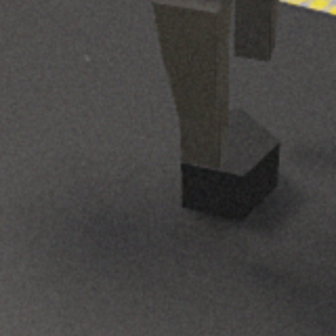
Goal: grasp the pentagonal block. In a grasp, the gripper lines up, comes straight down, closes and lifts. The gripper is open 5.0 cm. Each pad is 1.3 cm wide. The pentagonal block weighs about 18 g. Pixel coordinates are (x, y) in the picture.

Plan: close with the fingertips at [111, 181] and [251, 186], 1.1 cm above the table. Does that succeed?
No.
